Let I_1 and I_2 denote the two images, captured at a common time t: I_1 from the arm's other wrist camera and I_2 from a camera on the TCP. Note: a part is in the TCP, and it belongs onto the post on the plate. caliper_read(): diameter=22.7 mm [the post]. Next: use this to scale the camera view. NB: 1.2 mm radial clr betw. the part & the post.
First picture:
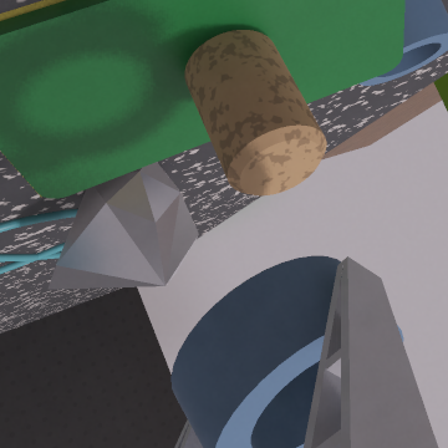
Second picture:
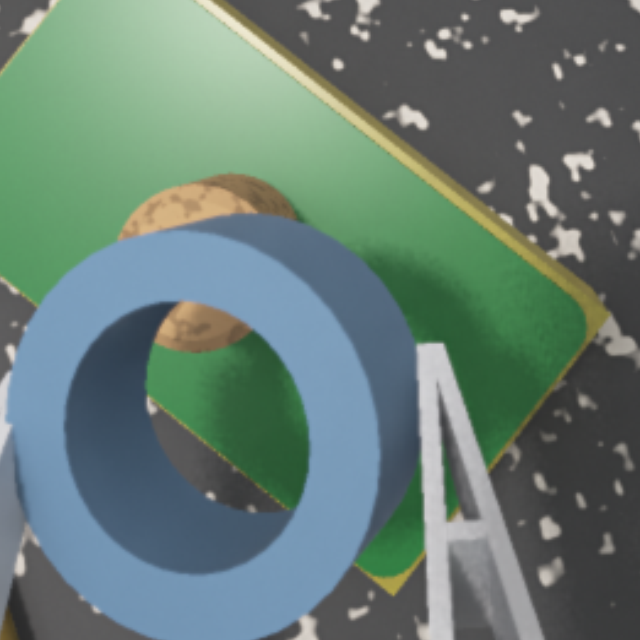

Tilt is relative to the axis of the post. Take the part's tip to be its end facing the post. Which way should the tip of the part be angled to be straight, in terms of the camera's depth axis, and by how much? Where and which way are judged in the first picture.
Toward the camera, 10°

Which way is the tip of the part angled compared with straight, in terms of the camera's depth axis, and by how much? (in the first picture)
Away from the camera, 10°

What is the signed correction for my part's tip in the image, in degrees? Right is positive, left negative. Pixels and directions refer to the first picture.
11°

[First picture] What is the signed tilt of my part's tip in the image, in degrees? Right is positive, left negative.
-11°
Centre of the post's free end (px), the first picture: [281, 168]
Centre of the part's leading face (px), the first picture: [268, 334]
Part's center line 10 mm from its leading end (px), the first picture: [297, 374]
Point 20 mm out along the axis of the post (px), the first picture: [318, 244]
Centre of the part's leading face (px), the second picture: [252, 393]
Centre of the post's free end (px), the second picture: [192, 270]
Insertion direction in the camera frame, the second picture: [0.03, 0.05, 1.00]
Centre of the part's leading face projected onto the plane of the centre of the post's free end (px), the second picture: [288, 335]
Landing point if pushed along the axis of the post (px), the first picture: [213, 199]

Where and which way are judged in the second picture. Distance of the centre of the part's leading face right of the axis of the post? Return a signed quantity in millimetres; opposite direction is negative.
13

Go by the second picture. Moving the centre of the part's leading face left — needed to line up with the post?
Yes

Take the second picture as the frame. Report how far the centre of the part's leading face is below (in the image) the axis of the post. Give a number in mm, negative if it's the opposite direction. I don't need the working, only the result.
9

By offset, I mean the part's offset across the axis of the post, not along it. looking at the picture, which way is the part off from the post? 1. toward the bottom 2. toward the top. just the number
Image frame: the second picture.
1

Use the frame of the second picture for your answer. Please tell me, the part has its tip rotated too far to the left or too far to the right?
Too far to the right.

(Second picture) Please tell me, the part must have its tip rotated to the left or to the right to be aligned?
To the left.
